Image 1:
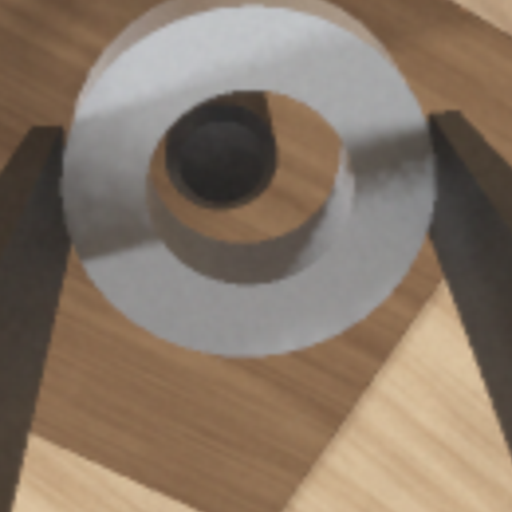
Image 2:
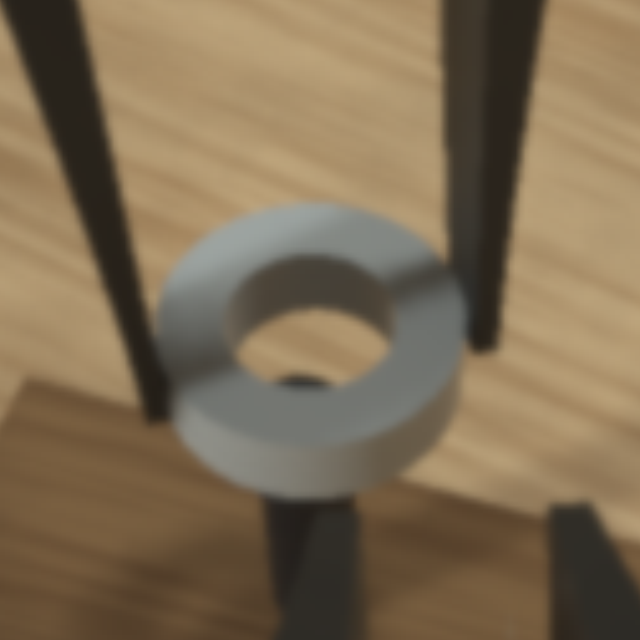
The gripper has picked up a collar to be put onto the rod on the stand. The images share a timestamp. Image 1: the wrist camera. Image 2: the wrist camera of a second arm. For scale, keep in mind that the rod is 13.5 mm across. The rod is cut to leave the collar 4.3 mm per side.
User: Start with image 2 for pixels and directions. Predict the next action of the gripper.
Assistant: It's lined up and straight, so guide it straight on.
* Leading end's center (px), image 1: [244, 153]
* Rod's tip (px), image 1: [222, 162]
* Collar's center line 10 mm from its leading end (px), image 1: [249, 184]
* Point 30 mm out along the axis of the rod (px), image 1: [232, 269]
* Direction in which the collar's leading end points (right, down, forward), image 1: [-0.06, -0.34, 0.94]
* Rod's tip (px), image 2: [300, 406]
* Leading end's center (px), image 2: [314, 375]
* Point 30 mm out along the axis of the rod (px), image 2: [288, 256]
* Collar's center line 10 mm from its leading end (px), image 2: [311, 327]
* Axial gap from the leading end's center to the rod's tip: 0.0032 m
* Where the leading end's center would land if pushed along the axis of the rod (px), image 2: [315, 390]
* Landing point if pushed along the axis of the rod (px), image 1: [243, 144]
